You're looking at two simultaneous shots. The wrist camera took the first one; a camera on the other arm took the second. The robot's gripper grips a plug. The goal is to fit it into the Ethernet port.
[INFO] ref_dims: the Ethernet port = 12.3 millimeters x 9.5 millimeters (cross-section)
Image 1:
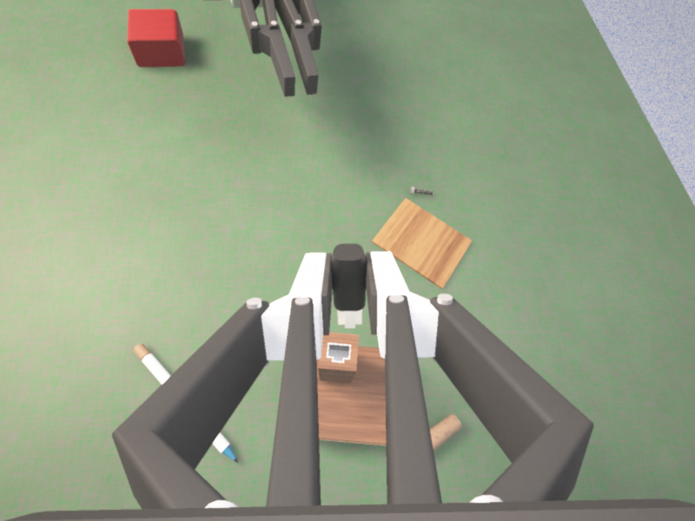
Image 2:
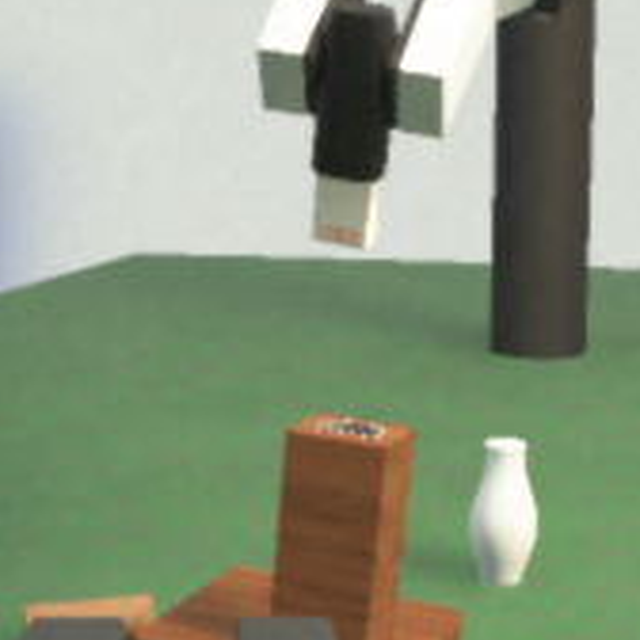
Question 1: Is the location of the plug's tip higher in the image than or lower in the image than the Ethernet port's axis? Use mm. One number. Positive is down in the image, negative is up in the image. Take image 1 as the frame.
-7.5
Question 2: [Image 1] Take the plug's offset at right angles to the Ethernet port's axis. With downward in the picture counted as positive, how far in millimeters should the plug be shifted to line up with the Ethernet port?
+7.5 mm
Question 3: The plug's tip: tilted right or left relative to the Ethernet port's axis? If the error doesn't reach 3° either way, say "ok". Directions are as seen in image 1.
Right
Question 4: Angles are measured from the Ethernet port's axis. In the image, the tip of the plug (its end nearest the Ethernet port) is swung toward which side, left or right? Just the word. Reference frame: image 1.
right
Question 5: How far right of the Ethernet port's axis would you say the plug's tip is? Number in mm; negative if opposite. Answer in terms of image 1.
4.2
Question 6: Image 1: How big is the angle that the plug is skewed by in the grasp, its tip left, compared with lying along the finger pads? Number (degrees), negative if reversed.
0.0
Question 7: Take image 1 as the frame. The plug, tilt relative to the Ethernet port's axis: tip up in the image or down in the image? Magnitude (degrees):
16.0° down
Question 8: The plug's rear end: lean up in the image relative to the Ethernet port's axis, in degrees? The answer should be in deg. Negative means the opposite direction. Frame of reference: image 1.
16.0
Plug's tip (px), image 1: [349, 318]
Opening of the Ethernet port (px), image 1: [338, 351]
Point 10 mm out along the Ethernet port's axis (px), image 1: [339, 347]
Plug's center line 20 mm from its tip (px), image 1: [349, 295]
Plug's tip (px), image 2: [342, 240]
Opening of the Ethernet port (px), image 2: [352, 429]
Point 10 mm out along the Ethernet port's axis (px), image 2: [356, 383]
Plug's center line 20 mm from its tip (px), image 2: [350, 148]
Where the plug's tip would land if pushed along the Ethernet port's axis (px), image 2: [324, 433]
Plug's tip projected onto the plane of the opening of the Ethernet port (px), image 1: [345, 338]
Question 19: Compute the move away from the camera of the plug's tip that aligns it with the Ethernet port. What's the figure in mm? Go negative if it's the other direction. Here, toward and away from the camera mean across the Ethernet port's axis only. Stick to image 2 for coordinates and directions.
6.3
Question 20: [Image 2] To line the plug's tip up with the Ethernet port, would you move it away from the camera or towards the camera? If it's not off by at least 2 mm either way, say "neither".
Away
